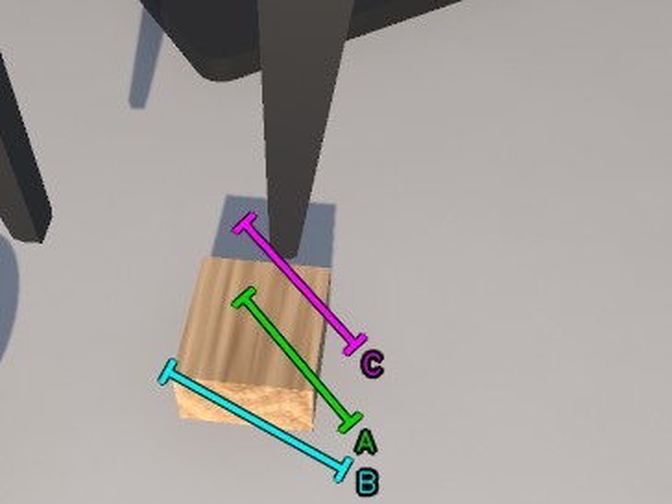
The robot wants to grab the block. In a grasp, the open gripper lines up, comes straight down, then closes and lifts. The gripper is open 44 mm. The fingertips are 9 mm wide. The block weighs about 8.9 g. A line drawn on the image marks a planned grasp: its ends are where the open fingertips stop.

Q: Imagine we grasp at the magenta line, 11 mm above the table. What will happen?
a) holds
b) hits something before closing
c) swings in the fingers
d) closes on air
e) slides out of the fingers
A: e
